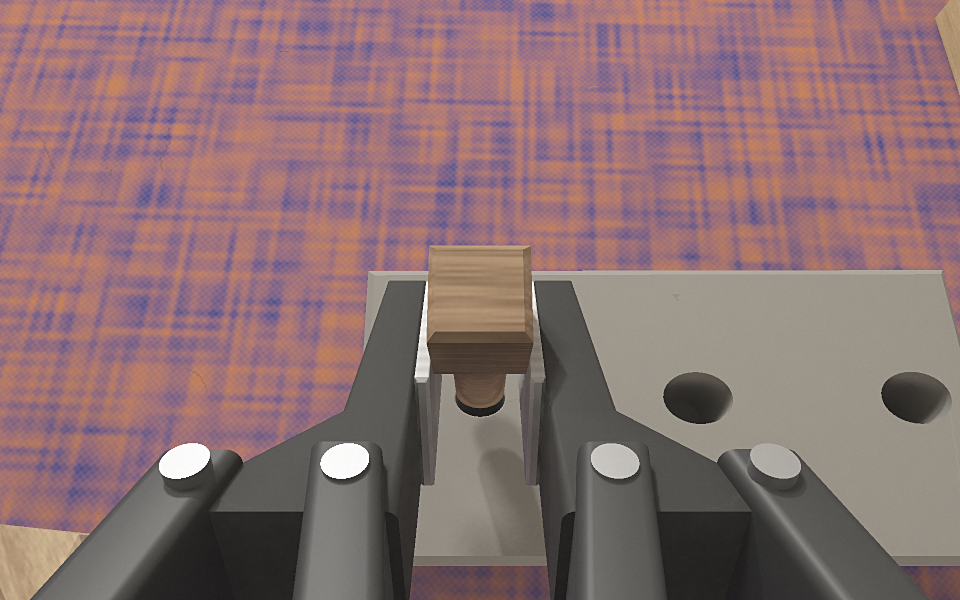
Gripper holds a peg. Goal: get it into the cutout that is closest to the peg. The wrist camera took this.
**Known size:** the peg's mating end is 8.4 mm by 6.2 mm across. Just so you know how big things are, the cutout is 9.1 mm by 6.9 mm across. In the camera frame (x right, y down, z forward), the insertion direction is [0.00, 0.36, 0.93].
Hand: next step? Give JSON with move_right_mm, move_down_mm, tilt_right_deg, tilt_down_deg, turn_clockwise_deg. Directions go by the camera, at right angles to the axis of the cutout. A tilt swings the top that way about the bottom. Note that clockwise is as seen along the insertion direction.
{"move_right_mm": 0.0, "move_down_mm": -0.1, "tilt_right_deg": 0, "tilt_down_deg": 0, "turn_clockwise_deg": 0}

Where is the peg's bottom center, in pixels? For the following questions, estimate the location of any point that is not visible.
(480, 391)

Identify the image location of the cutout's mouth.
(480, 397)

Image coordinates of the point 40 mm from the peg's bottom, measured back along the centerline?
(480, 313)

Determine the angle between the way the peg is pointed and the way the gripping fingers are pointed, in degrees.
54 deg

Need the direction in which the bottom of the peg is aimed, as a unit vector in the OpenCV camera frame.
[0.00, 0.36, 0.93]

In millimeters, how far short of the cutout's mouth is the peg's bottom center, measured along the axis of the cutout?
Unclear from nearly end-on: about 0 to 13 mm. A look from the side would help.

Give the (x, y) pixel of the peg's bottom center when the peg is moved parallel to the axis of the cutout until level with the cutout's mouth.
(480, 398)
